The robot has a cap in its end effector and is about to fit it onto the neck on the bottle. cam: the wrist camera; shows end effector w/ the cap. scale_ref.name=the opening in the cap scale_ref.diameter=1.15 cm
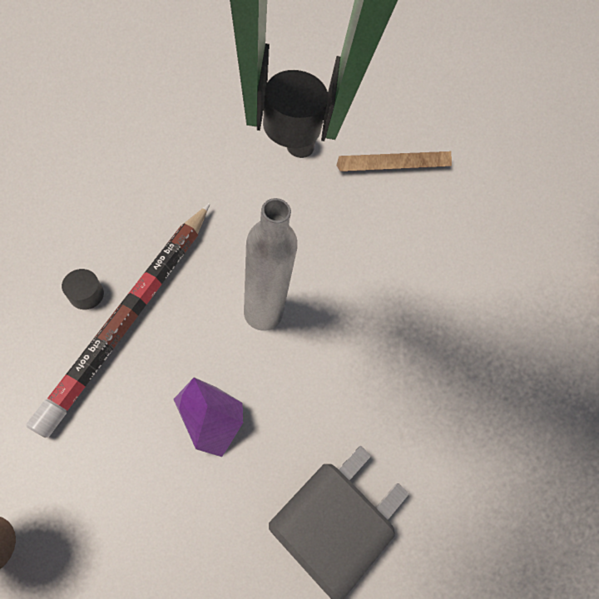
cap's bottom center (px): [292, 125]
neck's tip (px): [276, 210]
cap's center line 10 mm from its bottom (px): [296, 98]
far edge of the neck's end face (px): [277, 197]
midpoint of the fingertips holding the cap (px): [293, 114]
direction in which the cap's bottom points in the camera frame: [-0.12, 0.40, 0.91]
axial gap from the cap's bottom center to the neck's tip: 37.5 mm
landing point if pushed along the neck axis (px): [281, 203]

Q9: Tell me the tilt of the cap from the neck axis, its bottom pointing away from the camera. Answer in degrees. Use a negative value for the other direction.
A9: 0

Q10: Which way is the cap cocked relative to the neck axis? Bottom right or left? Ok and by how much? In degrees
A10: 0°

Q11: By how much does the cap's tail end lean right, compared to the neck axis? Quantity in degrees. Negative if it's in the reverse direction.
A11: 0

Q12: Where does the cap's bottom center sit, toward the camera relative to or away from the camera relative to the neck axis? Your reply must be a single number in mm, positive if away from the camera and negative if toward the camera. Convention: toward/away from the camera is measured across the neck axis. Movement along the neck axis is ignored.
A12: 3.1
